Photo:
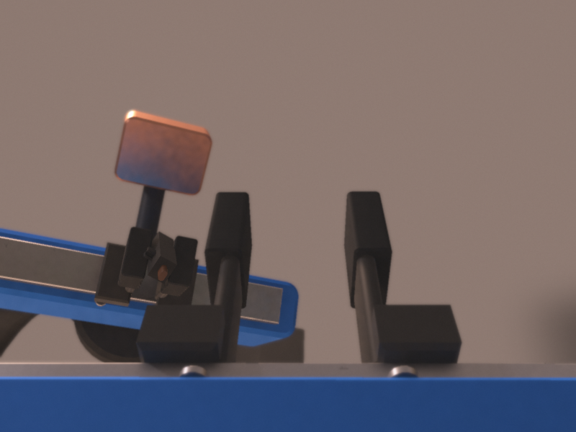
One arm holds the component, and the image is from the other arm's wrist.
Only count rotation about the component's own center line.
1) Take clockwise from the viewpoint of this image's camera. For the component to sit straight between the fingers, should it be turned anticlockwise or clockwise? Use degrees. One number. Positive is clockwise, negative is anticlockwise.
-19.2
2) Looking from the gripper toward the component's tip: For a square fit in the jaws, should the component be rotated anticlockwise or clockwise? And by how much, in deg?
Clockwise, 19.2°
